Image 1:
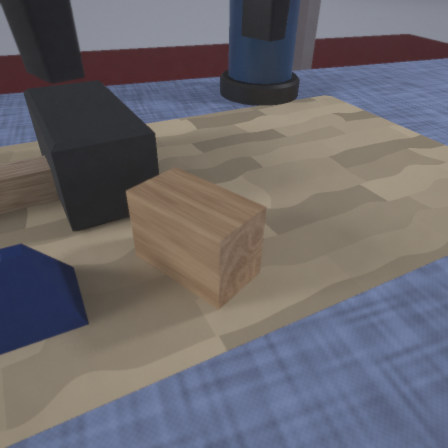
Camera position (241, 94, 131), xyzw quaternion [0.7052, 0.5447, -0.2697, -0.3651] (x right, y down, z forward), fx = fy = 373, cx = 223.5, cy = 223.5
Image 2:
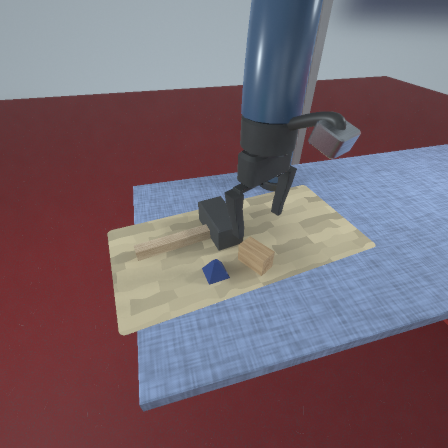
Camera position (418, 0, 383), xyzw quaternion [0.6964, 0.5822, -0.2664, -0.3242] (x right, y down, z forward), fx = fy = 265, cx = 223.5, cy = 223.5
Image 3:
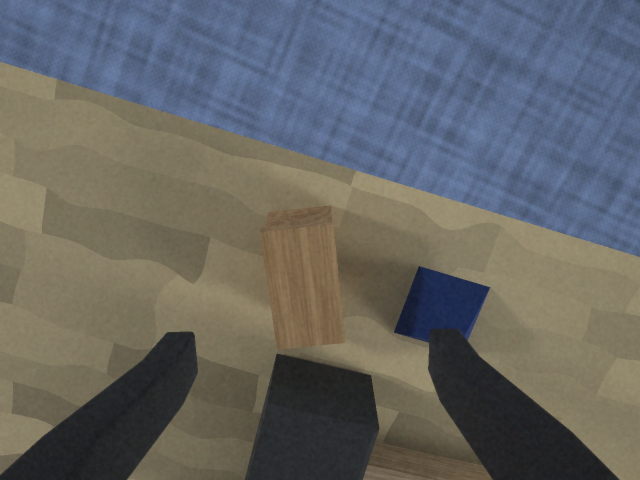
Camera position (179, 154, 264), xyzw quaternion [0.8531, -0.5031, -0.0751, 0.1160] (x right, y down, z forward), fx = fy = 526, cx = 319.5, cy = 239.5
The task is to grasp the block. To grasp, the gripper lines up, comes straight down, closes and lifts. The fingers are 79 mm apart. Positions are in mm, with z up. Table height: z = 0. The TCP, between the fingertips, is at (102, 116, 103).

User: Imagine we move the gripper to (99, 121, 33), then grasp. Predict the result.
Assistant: It's held firmly, and lifts cleanly.

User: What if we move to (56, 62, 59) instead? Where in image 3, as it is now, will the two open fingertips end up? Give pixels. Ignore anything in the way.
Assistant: (284, 438) and (458, 436)

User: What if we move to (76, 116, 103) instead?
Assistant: (164, 412) and (389, 409)

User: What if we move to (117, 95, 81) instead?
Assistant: (279, 319) and (488, 316)

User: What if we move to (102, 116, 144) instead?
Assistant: (159, 428) and (458, 426)
